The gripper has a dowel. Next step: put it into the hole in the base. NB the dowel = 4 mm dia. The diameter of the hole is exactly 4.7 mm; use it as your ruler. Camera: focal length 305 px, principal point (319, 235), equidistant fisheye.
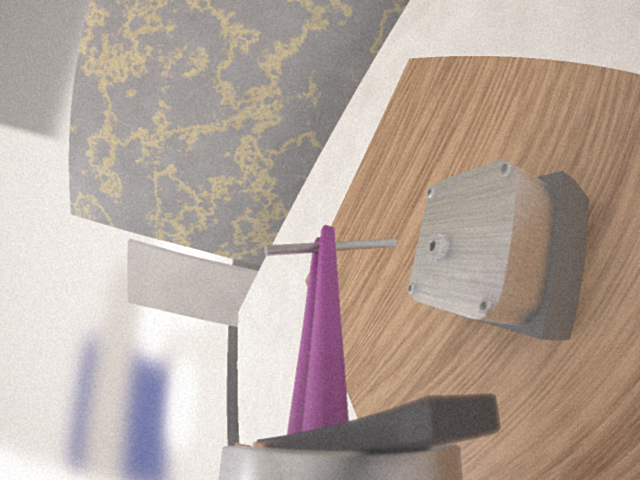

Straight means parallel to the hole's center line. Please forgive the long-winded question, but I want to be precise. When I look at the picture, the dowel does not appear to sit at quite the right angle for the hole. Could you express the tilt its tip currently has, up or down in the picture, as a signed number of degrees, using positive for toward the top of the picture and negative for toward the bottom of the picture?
+15°
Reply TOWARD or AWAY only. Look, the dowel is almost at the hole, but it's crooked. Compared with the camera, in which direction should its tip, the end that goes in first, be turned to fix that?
TOWARD
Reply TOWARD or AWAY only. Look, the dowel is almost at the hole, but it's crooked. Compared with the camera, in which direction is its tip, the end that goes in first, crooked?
AWAY
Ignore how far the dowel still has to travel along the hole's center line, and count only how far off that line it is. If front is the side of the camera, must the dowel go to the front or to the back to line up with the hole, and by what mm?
To the front, 8.4 mm.
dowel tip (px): (394, 242)
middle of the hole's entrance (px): (432, 245)
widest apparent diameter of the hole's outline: 11 px
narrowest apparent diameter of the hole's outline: 5 px
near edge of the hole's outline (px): (434, 246)
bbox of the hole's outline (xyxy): [429, 240, 435, 250]
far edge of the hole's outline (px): (429, 244)
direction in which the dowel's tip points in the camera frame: [0.90, -0.04, 0.42]
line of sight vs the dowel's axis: 51°
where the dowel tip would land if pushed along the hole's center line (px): (421, 249)
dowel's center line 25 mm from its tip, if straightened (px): (342, 228)
